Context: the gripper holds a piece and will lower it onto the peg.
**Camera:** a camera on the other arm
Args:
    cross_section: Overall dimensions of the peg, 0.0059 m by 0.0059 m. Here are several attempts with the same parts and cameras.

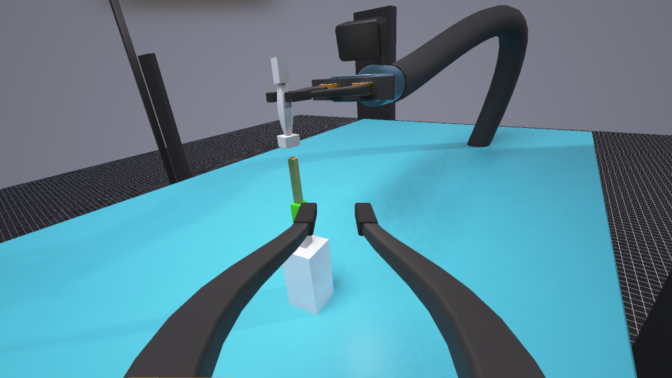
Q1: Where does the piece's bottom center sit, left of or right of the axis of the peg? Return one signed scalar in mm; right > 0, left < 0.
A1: -1.2
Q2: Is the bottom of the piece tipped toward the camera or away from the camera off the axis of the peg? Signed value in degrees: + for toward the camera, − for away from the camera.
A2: 2

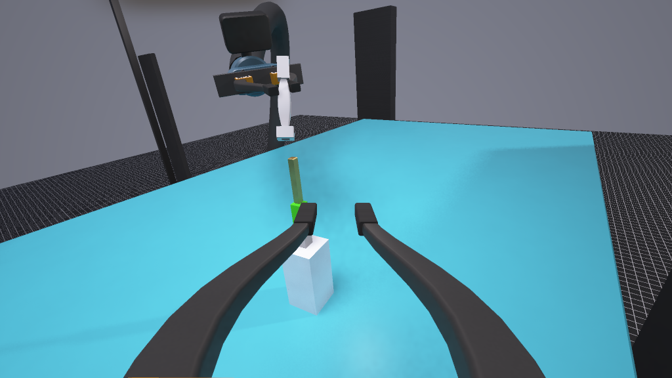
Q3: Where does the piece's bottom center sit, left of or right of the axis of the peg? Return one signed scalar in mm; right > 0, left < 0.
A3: -3.4
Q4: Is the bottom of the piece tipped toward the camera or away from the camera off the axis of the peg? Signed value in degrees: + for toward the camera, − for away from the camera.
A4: 25

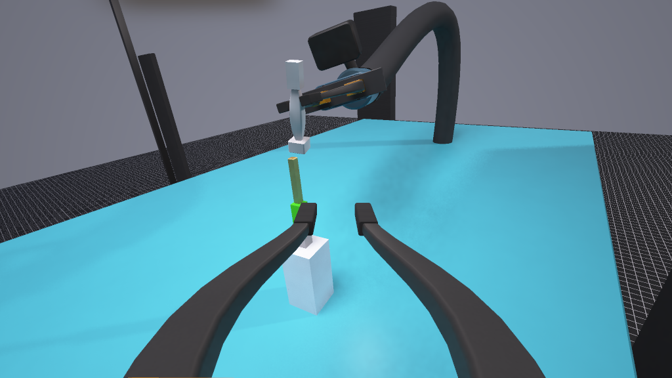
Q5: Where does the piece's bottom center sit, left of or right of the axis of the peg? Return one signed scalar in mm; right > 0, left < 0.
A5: 6.7
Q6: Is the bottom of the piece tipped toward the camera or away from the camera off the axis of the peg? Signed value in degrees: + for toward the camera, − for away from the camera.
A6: -11

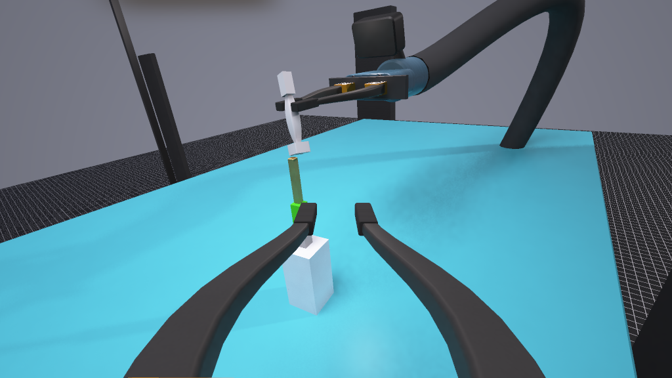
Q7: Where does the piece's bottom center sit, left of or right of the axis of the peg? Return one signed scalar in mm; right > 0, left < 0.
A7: 6.6
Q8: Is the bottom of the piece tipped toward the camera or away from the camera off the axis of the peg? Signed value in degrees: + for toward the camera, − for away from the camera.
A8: 20

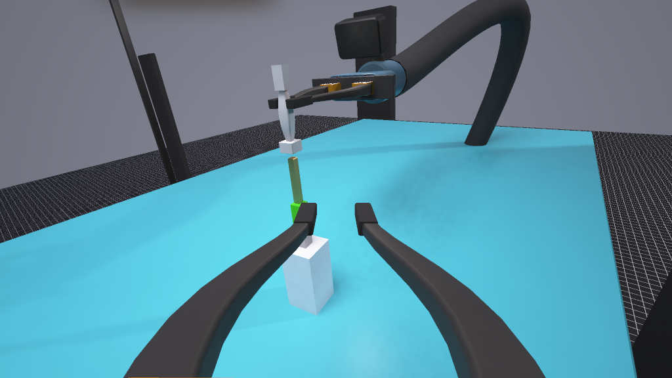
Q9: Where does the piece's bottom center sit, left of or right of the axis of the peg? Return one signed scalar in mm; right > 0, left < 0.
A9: 0.0
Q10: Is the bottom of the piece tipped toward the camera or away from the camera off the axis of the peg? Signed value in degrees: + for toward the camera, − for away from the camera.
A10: 0

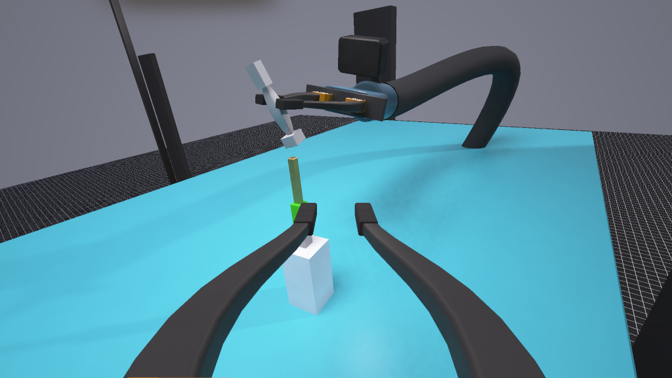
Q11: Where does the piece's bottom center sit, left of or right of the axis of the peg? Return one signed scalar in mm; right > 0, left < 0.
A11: 4.3

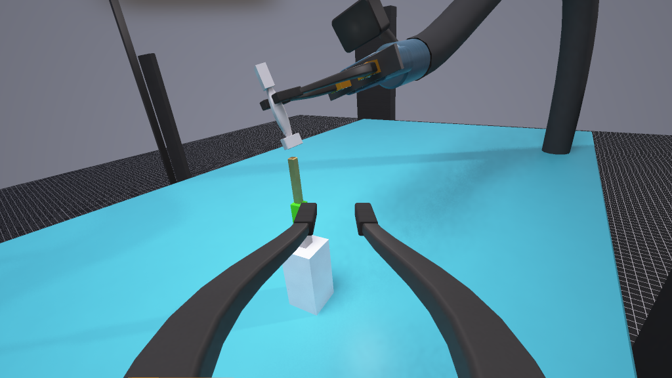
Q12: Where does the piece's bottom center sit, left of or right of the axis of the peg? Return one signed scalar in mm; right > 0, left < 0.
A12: 2.2
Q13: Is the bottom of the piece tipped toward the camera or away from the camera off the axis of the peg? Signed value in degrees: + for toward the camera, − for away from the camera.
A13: 11

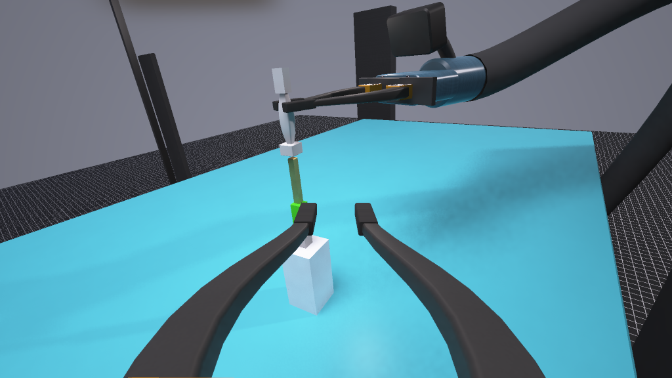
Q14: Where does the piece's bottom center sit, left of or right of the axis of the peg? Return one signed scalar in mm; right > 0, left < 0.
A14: -0.1
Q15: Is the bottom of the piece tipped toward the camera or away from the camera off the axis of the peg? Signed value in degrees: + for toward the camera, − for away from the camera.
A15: 0
